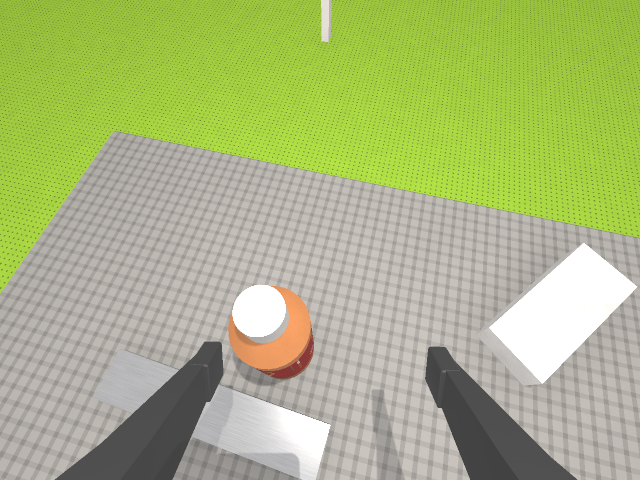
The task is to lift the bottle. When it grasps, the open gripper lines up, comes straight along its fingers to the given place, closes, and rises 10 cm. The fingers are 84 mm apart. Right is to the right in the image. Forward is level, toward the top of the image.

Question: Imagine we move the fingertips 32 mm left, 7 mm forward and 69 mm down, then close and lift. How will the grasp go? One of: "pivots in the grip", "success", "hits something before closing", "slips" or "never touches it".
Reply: slips
